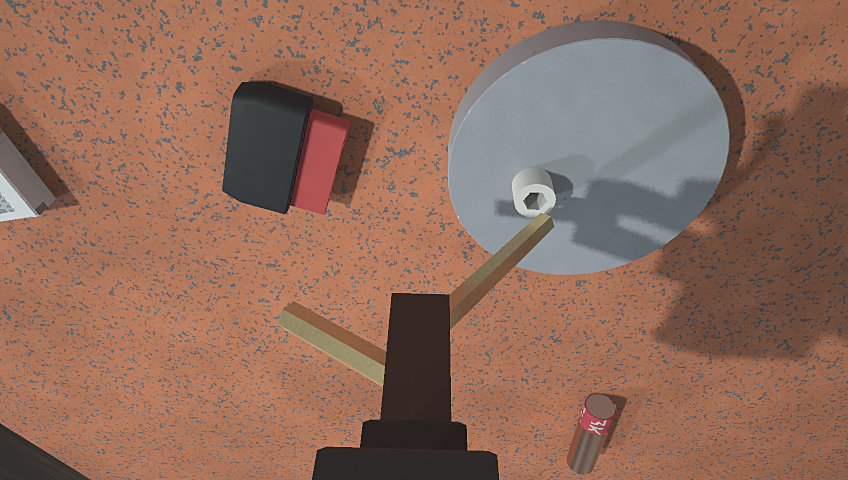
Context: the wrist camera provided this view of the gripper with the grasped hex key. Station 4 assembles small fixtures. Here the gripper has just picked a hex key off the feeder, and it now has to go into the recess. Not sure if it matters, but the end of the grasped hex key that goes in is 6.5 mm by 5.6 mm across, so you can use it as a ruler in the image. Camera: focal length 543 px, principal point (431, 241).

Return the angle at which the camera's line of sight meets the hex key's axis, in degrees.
33.0
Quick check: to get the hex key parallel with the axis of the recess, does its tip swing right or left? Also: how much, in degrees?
27.6 degrees left
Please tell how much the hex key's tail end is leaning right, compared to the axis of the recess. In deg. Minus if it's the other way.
-27.6
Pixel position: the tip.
(544, 222)
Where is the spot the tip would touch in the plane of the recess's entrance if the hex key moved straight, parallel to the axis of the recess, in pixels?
(542, 211)
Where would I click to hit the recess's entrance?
(534, 201)
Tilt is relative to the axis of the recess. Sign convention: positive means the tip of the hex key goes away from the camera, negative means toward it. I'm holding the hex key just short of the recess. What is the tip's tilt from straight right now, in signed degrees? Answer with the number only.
19.5
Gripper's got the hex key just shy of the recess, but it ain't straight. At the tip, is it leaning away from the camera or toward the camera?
Away
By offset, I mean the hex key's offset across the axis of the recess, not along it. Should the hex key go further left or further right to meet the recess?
left
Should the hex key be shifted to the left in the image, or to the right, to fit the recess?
It should be shifted to the left.
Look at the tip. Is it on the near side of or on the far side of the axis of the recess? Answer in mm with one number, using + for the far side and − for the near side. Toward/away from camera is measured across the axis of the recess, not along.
+4.1
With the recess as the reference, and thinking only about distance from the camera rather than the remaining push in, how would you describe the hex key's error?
Further from the camera than the target
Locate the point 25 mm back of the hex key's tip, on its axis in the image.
(505, 259)
